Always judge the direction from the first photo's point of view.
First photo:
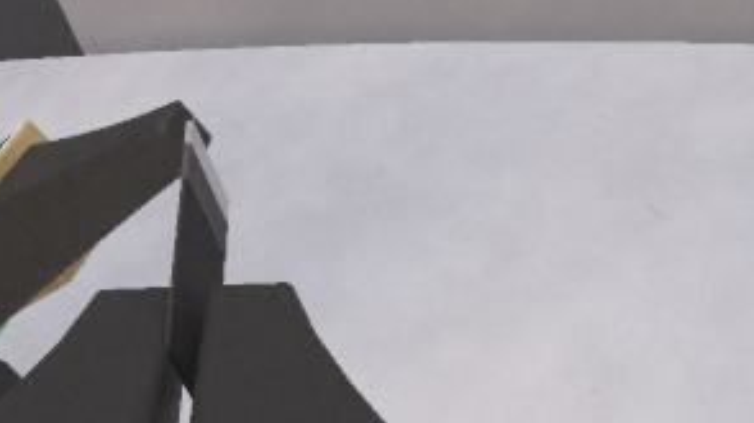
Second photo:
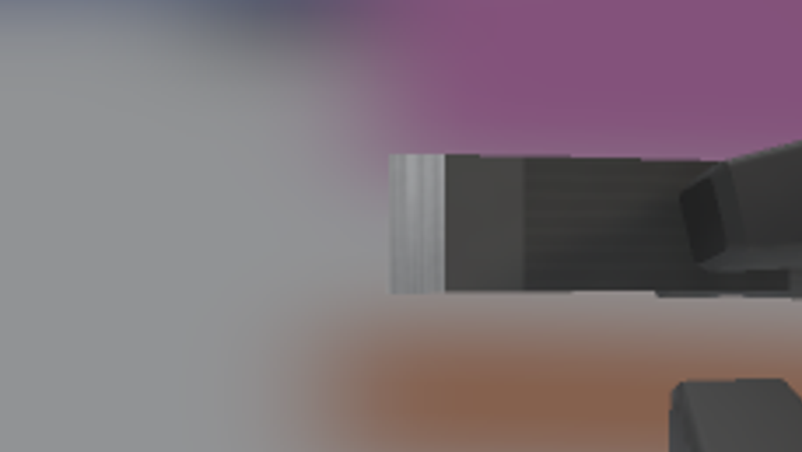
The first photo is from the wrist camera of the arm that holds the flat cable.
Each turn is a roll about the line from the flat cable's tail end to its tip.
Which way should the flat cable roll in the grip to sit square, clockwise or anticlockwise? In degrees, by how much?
16° clockwise
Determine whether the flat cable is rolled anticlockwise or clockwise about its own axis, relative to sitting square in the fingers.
Anticlockwise
